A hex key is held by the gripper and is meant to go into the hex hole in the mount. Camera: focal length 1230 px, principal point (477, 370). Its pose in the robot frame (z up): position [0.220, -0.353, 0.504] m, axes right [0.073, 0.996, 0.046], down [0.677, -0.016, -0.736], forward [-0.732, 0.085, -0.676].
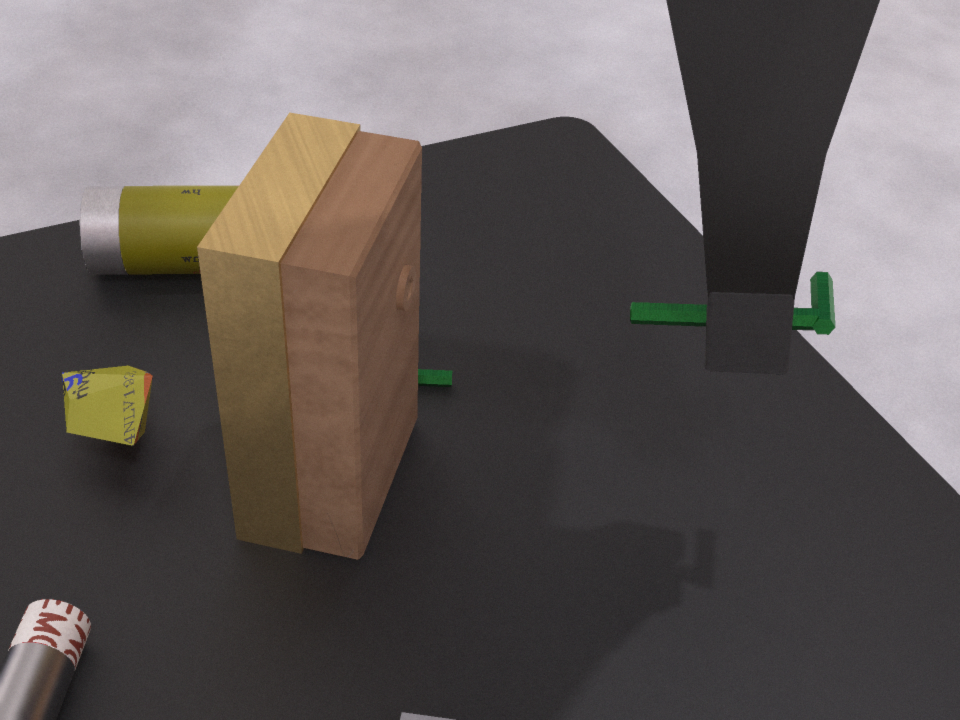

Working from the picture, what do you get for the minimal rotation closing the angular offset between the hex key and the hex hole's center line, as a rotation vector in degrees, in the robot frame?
[-8, 2, -3]
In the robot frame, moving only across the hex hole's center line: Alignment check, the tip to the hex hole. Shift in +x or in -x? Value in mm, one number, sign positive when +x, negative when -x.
-2.2
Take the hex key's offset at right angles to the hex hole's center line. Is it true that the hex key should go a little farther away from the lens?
Yes
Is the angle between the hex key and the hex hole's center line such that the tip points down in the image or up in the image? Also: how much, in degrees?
down, 8°
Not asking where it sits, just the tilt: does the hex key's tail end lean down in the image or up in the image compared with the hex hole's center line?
up
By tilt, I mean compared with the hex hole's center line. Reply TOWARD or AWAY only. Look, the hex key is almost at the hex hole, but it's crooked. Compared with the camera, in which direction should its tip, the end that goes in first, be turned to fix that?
TOWARD
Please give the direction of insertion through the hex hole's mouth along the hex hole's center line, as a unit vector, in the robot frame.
[-0.30, -0.95, 0.00]
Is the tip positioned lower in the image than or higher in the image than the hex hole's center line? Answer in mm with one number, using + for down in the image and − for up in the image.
-3.6
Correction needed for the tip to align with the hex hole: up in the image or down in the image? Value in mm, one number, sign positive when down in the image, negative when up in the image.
3.6
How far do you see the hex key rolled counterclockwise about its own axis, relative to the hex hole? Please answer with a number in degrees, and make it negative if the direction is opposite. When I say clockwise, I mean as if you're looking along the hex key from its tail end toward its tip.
0
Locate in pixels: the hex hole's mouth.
(409, 288)
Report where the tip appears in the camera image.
(630, 313)
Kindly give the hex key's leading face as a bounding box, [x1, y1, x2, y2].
[629, 302, 631, 323]
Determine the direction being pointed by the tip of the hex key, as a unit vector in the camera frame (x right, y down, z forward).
[-0.98, -0.04, 0.19]
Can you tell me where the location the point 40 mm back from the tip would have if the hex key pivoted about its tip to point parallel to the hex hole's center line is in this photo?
(819, 347)
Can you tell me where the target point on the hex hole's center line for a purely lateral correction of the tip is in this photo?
(628, 329)
